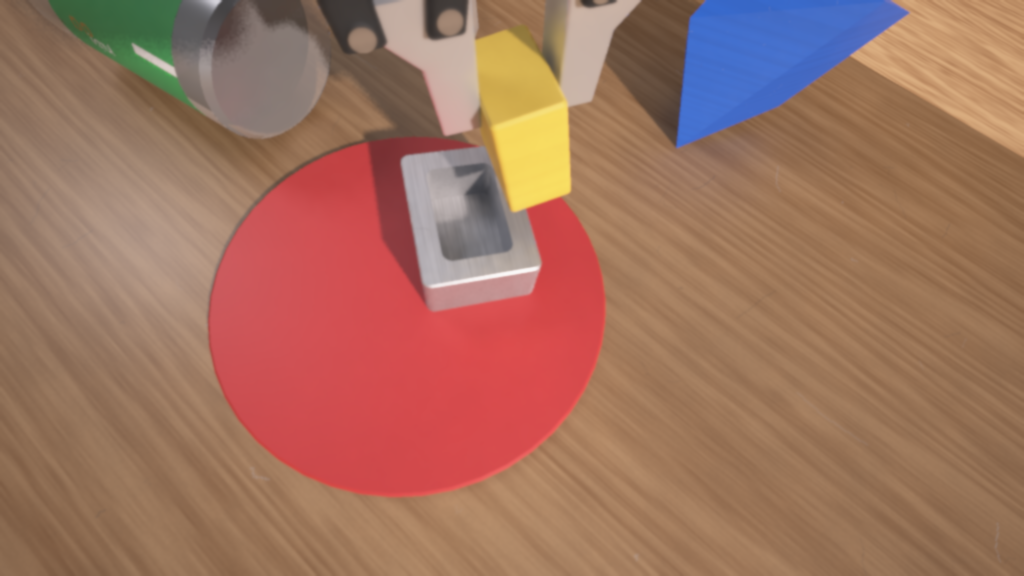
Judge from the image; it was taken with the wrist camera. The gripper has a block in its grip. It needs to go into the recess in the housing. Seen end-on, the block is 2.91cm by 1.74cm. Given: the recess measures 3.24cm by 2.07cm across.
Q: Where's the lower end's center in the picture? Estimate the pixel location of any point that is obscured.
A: [524, 164]
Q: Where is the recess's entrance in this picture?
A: [468, 209]
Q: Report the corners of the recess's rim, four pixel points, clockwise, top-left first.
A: [425, 170], [490, 161], [515, 250], [443, 262]
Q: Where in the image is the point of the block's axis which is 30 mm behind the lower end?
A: [510, 76]
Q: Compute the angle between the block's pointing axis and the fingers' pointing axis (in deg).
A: 8 degrees
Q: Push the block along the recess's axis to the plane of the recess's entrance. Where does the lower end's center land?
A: [520, 191]
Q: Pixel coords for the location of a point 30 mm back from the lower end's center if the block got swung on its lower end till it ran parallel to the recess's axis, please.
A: [541, 77]
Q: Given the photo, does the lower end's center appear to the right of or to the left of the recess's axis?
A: Right
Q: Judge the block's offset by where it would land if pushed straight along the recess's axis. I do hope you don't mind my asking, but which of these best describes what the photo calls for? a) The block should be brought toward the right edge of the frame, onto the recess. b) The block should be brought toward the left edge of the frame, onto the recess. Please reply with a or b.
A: b
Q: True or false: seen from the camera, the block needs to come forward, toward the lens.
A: True
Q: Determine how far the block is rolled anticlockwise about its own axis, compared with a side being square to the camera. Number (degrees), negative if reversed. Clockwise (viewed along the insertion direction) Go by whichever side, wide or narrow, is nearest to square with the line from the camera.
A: 11
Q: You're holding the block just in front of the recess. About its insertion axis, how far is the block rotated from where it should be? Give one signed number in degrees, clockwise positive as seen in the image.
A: -4°
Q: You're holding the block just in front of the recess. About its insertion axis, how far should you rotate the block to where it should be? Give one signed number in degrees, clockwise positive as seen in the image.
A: +4°
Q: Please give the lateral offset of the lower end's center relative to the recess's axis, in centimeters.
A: 1.73 cm
